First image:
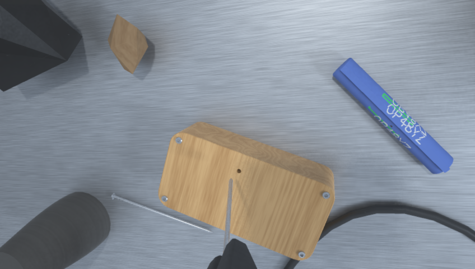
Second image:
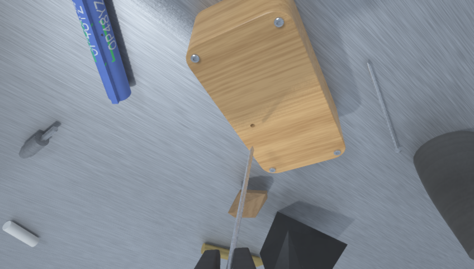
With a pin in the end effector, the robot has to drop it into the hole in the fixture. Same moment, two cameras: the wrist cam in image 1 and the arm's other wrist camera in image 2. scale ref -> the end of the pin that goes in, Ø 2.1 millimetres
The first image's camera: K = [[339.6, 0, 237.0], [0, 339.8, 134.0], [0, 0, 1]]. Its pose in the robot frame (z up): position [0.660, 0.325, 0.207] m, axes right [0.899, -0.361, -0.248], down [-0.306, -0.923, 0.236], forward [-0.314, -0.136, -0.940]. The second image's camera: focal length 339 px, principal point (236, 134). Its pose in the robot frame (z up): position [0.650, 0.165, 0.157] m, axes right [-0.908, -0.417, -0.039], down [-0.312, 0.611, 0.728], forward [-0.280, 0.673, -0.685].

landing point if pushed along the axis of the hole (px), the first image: (237, 169)

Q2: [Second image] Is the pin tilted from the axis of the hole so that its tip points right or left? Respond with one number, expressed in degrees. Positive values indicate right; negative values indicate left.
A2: 6

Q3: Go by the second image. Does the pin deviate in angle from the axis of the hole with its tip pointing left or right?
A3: right
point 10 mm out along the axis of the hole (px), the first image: (234, 177)
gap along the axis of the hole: 13.3 mm

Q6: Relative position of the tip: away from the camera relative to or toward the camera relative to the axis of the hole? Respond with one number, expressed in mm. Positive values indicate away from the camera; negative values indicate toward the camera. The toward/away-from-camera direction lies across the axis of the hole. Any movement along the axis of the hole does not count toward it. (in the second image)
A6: 1.1

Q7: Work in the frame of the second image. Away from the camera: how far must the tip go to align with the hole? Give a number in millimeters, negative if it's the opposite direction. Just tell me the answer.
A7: -1.1
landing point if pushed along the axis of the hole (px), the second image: (252, 127)
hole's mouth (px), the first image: (238, 171)
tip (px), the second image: (252, 146)
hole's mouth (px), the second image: (252, 125)
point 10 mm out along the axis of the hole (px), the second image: (252, 139)
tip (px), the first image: (231, 178)
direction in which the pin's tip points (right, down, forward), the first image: [0.01, -0.31, 0.95]
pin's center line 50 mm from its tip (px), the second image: (238, 222)
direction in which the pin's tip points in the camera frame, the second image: [0.15, -0.55, 0.82]

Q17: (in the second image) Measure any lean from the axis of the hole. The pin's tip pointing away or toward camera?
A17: away

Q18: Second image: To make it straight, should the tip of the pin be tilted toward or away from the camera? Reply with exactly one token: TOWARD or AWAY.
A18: TOWARD

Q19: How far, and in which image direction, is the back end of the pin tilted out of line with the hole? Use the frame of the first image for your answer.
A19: 14° to the right
